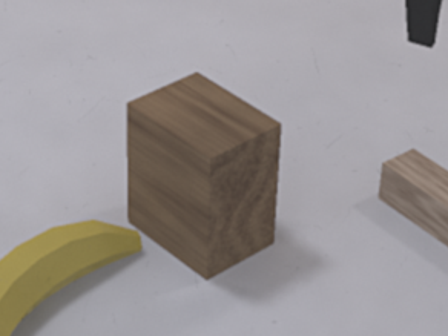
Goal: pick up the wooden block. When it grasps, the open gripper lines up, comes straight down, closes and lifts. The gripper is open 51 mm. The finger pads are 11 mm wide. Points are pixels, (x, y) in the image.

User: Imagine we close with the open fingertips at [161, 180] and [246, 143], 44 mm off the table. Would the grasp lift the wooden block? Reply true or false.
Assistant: true
